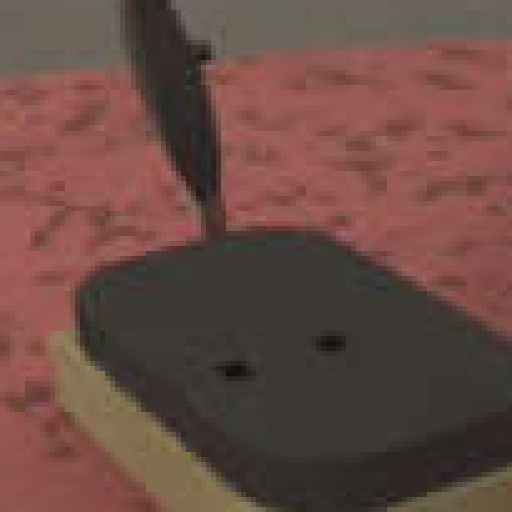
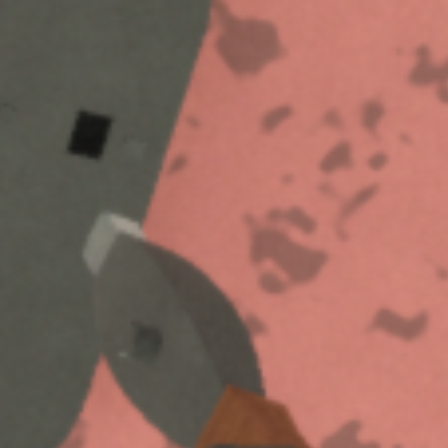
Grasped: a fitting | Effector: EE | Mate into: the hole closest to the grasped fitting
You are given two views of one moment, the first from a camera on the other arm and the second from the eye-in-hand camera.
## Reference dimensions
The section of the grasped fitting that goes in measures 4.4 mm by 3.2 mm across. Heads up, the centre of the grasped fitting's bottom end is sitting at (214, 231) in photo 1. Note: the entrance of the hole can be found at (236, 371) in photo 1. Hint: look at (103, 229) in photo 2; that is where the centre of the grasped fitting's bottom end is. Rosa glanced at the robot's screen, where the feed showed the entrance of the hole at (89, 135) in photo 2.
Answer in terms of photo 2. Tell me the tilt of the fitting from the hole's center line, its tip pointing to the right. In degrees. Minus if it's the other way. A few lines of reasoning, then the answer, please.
Tip at (103, 229)
30 mm back along its center line: (226, 424)
If it were straight, that would be at (139, 432)
The difference has a component of 86.8 px to the right
At about 14.64 px/mm, that's 86.8 / 14.64 = 5.9 mm
Its rear end leans asin(5.9 / 30) = 11° that way, so its tip points to the left
=> -11

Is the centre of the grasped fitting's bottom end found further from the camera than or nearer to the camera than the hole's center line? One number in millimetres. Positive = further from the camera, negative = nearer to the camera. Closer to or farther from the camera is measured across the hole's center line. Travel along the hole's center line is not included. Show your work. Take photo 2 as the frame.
Photo 2: tip at (103, 229), hole at (89, 135)
Photo 1: tip at (214, 231), hole at (236, 371)
Let g be the gap along the axis, d the offset away from photo 2's camera, and s the offset to the right in photo 2
s ≈ -0.3 mm
In photo 2 it looks 8.2 mm out along the axis: 0.4 g + 0.92 d = 8.2
In photo 1 it looks 16.2 mm out along the axis: 0.9 g + 0.28 d - 0.34 s = 16.2
Solving: g = 17.5 mm, d = 1.3 mm
=> 1.3

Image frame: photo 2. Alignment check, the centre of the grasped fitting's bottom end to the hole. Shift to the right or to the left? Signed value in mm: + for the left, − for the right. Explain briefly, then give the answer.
Tip at (103, 229), hole at (89, 135)
Gap along the axis ≈ 17.6 mm
Pushed straight in, it lands at (88, 147)
Its miss has a component of 2.9 px to the left
Scale that way ≈ 10.13 px/mm
Offset = 2.9 / 10.13 = 0.3 mm
=> -0.3

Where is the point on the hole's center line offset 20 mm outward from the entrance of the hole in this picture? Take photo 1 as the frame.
(219, 214)

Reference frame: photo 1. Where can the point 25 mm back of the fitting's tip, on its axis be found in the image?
(155, 36)

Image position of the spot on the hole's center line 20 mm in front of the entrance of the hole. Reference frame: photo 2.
(106, 228)

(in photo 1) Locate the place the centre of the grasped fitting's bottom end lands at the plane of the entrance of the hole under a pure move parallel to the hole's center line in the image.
(229, 368)
